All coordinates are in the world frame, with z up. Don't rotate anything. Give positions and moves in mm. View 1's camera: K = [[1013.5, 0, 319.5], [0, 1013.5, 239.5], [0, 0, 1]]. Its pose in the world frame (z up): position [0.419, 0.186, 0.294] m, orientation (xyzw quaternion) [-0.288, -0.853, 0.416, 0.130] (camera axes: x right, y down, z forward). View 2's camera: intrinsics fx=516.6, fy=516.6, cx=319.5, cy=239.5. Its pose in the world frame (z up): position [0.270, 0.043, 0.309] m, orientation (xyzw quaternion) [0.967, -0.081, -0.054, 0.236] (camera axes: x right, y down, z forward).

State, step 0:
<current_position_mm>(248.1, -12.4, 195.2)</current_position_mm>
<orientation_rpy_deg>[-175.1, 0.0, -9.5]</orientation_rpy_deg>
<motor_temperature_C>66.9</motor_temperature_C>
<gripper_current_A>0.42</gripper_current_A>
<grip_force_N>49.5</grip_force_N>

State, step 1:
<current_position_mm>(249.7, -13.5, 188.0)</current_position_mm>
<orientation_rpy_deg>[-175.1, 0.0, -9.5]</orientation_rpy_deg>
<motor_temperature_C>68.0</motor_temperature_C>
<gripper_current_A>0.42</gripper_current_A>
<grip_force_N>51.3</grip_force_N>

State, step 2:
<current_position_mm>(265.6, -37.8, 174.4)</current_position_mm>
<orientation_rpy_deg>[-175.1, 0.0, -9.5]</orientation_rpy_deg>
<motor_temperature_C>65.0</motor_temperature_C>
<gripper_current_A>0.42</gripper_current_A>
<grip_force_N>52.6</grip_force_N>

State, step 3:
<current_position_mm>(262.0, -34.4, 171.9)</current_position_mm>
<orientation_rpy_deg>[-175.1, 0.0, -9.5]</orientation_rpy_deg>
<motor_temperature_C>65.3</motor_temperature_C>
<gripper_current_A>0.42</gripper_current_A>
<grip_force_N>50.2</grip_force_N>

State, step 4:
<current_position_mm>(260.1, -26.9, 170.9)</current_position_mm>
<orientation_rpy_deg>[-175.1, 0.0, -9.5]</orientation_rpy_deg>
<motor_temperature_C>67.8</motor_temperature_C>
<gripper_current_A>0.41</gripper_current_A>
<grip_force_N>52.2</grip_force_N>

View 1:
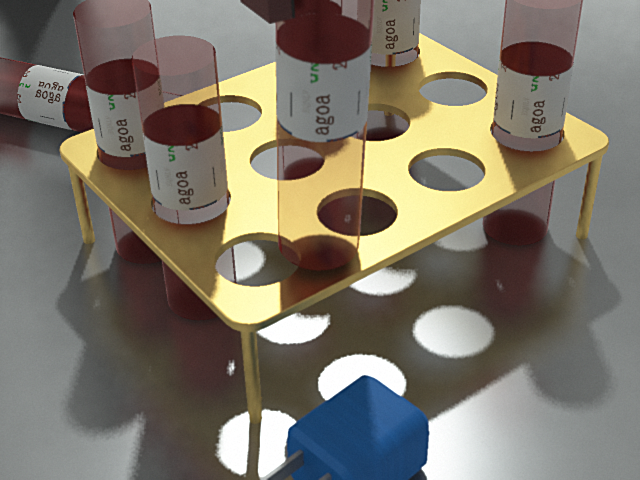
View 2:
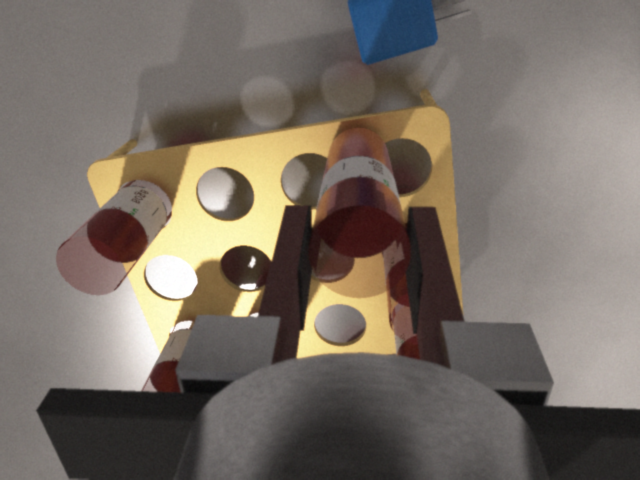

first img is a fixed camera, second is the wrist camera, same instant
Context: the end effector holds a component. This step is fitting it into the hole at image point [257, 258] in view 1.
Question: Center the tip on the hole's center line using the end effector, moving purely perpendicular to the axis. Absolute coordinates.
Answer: (279.1, -36.7, 170.9)
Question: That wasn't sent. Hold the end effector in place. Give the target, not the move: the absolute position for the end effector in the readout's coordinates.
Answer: (260.1, -26.9, 170.9)
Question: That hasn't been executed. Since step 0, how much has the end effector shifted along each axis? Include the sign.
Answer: (12.0, -14.5, -24.3)
